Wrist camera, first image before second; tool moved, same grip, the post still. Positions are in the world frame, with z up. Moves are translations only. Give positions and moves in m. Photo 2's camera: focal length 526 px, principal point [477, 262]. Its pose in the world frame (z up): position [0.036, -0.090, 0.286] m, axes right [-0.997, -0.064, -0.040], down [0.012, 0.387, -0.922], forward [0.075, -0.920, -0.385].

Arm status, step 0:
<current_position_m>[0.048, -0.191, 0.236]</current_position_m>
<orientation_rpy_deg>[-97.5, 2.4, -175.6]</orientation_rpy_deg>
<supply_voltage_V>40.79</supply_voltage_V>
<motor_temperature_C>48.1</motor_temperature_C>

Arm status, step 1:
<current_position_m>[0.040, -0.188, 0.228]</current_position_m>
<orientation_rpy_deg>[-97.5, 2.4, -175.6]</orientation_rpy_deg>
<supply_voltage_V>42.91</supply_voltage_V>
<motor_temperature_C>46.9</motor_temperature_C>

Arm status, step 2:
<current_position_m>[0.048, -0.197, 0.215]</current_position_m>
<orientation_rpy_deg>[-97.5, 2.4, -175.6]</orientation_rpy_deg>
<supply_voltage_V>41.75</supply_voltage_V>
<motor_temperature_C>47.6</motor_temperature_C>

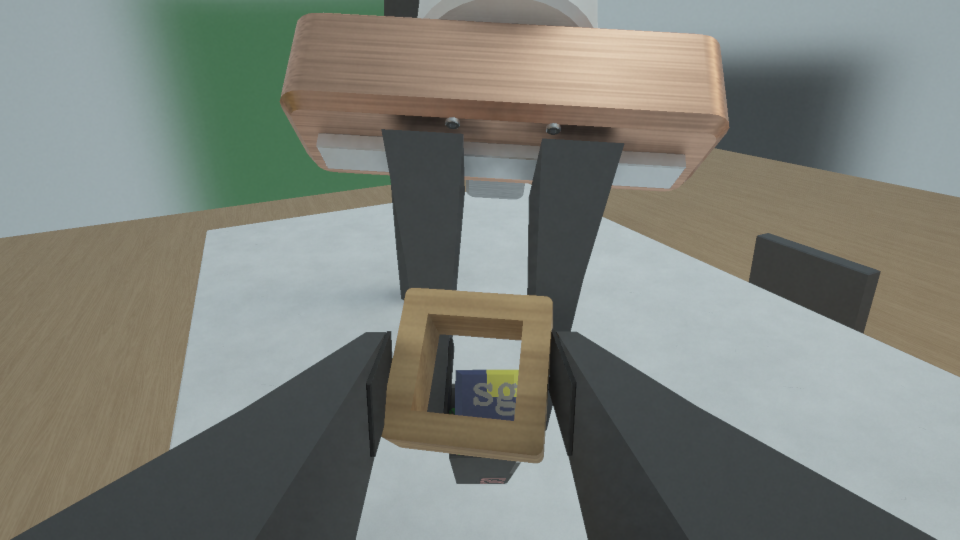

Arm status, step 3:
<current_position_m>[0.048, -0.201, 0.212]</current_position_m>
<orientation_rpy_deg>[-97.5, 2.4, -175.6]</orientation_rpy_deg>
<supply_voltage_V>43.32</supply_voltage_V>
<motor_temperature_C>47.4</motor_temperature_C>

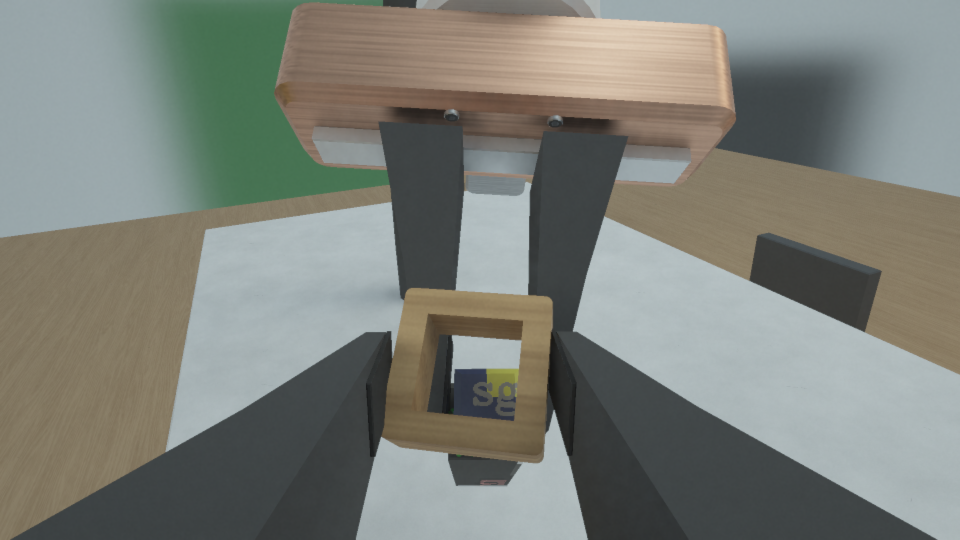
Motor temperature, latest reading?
47.4 C
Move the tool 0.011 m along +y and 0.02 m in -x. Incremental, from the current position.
[-0.020, 0.011, 0.000]
